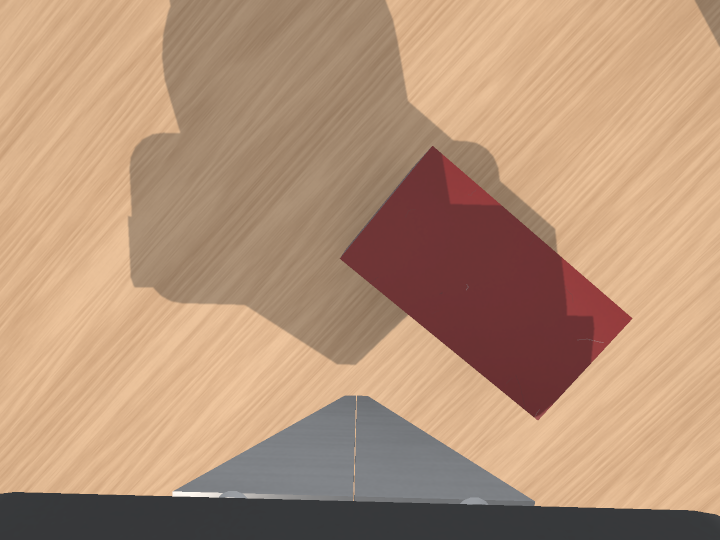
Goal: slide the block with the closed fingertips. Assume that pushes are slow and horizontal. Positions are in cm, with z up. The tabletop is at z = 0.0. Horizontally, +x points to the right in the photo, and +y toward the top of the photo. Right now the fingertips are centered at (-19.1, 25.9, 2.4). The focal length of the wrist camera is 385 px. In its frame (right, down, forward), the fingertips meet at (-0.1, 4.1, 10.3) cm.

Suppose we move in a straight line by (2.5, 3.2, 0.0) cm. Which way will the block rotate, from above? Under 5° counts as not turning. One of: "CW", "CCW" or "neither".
neither
